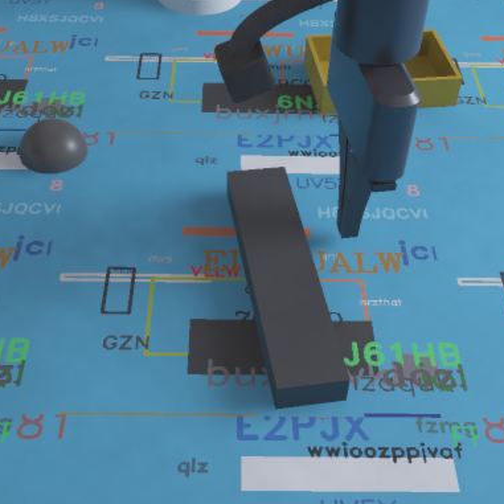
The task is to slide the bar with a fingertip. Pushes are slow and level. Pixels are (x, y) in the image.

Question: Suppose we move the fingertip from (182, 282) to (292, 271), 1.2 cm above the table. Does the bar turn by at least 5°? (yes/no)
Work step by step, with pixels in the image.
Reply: In the image, it goes mostly right.
The center of mass is at (280, 274).
The push's line passes through the center of mass.
Pushing right, through the center of mass, slides it with almost no turn.
Answer: no
